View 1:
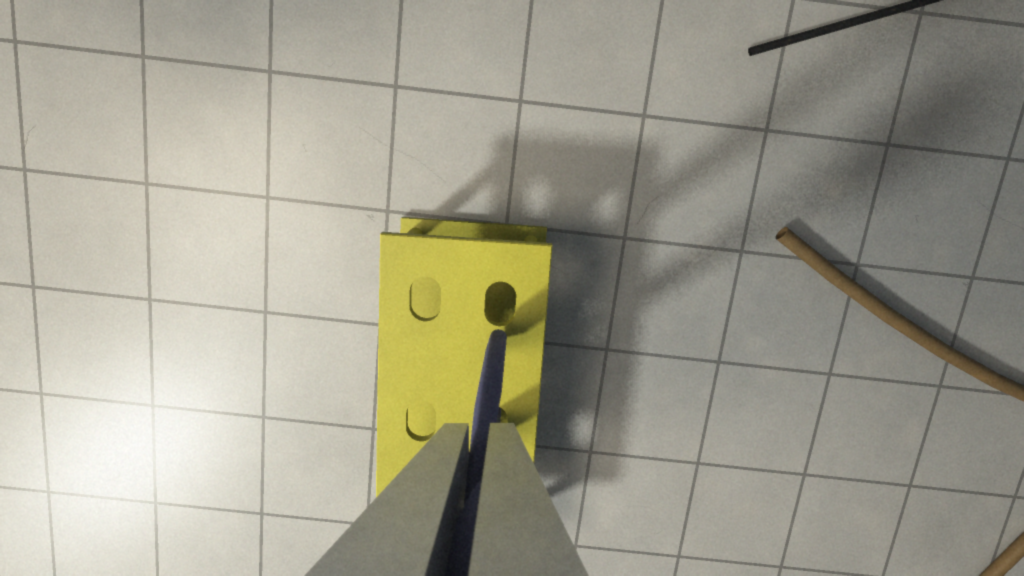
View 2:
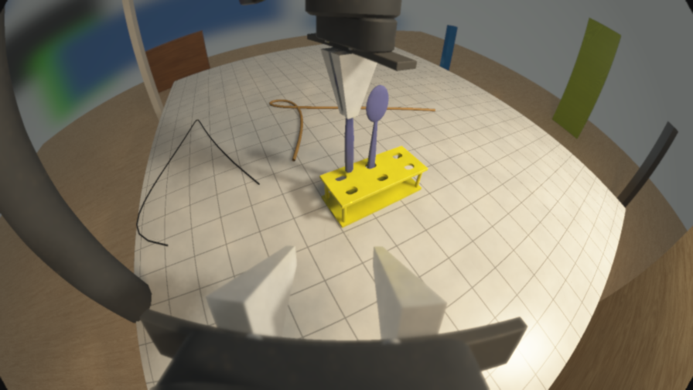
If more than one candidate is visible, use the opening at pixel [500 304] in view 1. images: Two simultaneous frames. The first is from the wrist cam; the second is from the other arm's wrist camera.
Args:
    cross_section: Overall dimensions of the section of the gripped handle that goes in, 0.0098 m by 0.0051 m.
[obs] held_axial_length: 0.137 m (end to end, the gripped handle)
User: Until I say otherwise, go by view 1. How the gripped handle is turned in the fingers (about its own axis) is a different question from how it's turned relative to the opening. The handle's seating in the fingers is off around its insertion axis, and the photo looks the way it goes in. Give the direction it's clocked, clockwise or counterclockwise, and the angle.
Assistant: clockwise, 17°

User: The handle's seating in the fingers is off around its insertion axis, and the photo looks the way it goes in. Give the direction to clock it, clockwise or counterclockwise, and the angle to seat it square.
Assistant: counterclockwise, 17°

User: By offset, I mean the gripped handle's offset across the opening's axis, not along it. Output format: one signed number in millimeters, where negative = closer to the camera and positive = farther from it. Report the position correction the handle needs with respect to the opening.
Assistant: -10.7

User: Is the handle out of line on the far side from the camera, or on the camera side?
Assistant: On the far side from the camera, 10.7 mm.

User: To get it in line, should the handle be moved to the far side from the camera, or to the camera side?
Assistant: To the camera side, 10.7 mm.

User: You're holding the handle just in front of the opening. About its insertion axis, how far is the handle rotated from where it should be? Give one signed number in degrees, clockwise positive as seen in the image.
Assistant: +13°

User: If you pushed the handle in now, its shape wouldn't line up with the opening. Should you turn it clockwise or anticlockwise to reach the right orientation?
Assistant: Turn it anticlockwise.

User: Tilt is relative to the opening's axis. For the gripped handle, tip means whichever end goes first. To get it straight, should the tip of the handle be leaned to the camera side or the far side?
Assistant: Lean it 2° to the camera side.

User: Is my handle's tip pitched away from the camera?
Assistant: Yes.
